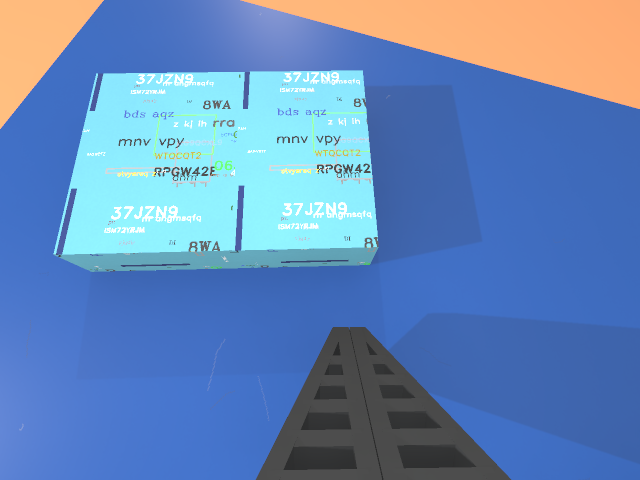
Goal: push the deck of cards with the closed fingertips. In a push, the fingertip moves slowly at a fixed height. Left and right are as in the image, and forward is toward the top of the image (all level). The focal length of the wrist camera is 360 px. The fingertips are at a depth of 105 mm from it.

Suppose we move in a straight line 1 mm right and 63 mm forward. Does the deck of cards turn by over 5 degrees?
Yes.
